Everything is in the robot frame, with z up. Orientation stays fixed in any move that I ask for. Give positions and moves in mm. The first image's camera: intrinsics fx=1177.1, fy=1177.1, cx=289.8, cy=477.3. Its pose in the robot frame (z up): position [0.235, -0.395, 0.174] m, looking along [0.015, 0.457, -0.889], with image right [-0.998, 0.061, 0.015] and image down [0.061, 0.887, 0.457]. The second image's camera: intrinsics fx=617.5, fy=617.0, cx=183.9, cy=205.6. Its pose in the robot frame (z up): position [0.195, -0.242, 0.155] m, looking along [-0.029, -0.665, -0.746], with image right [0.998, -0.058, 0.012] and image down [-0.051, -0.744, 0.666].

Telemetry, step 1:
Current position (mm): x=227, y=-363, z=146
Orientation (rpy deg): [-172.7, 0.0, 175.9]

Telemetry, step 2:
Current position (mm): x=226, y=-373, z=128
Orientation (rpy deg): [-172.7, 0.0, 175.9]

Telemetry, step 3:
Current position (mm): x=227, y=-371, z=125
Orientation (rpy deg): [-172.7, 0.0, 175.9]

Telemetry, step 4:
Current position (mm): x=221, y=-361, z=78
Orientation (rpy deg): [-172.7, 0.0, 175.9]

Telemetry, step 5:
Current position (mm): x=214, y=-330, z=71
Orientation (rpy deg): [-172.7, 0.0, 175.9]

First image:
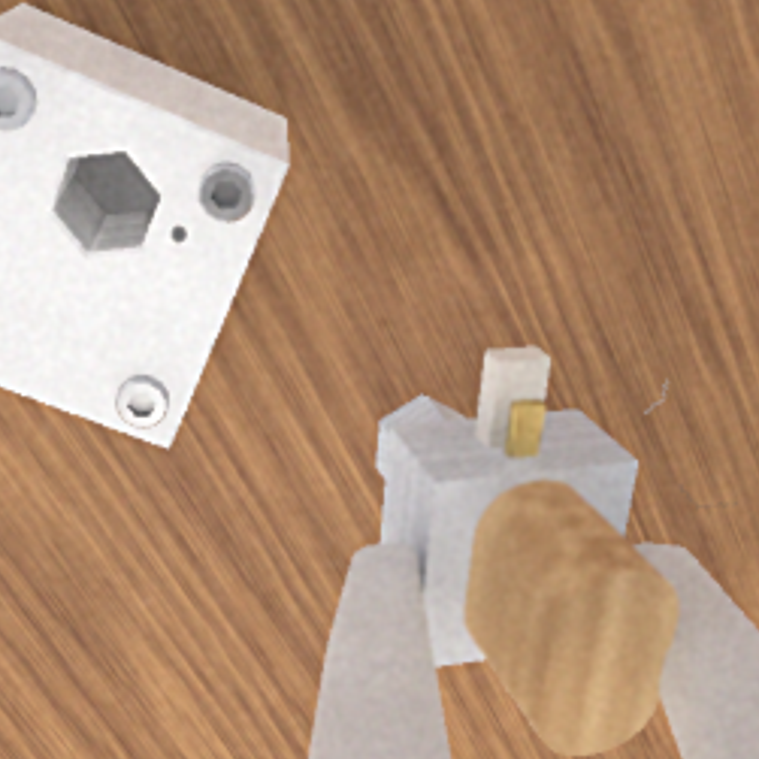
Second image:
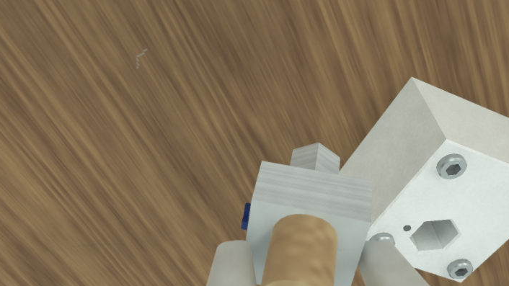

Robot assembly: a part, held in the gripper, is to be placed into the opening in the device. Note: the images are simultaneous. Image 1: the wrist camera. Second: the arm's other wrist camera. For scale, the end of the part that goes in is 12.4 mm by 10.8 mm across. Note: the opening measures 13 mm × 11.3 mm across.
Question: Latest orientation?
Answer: [-172.7, 0.0, 175.9]

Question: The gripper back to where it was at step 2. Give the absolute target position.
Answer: x=226, y=-373, z=128
